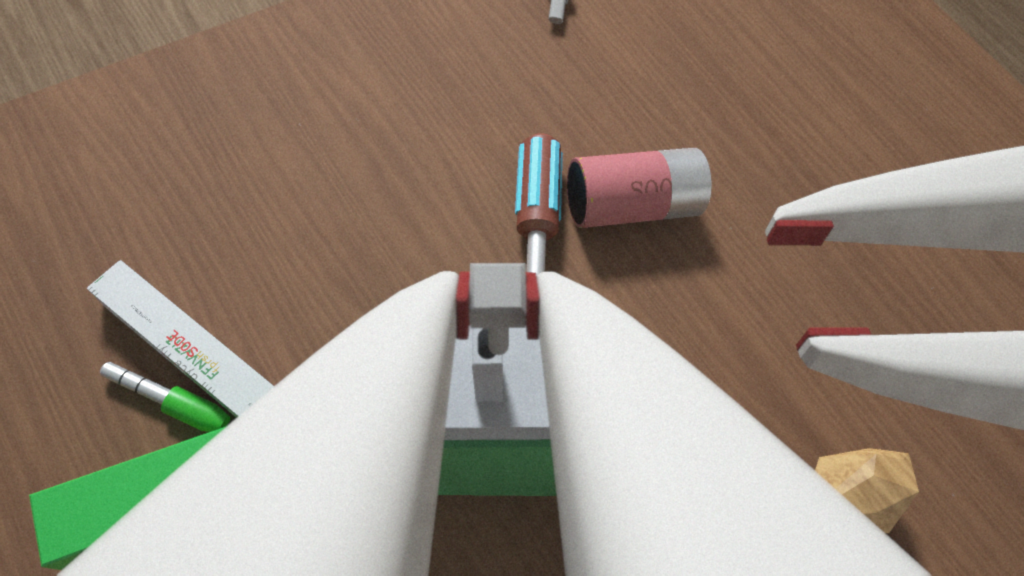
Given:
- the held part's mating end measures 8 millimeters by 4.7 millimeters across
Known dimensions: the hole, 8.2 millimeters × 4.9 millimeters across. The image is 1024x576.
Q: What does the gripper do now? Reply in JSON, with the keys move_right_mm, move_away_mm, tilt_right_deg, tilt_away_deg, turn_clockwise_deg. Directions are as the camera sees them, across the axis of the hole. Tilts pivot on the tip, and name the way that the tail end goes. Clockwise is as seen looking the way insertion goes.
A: {"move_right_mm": -2.7, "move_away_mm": 2.2, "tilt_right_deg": 0, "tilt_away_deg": -2, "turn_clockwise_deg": 0}

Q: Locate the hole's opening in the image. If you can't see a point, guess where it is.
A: [487, 343]

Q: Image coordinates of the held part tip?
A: [498, 339]

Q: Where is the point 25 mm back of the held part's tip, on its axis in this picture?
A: [497, 292]

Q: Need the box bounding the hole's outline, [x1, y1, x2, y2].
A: [477, 327, 497, 359]

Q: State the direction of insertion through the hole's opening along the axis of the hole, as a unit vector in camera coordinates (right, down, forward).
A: [-0.02, 0.41, 0.91]

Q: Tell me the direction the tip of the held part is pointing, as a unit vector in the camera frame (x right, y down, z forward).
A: [-0.01, 0.44, 0.90]

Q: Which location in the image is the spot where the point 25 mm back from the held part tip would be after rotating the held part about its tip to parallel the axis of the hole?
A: [498, 296]

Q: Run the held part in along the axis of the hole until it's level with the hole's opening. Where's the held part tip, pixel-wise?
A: [498, 351]

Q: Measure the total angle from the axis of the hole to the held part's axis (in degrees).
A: 2°
